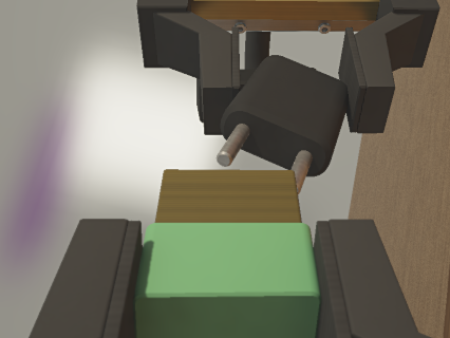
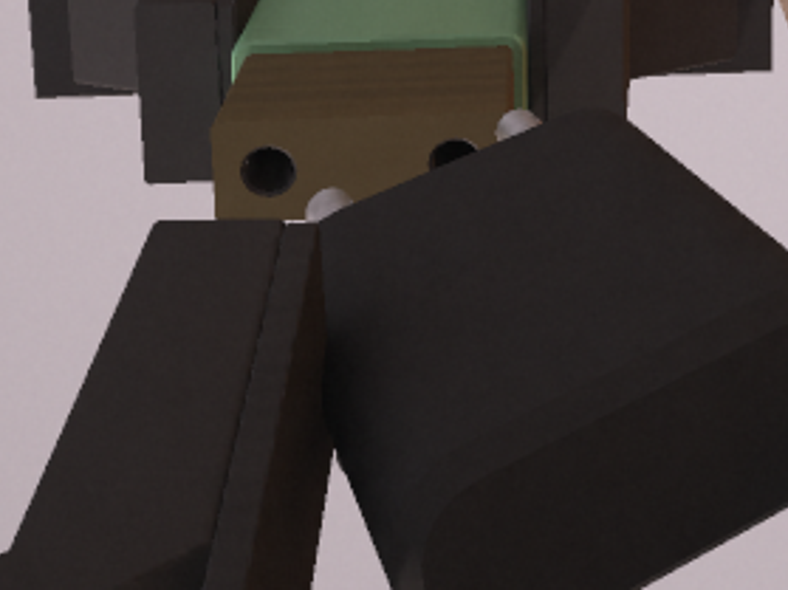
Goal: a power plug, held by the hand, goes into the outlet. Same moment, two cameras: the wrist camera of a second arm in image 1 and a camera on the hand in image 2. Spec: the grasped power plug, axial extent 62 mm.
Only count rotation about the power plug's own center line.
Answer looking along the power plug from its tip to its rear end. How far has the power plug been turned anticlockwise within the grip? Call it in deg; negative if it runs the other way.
-17

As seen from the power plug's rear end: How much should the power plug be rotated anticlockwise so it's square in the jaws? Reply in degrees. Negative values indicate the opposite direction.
-17

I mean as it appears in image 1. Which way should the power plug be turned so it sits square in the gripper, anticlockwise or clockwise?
Anticlockwise
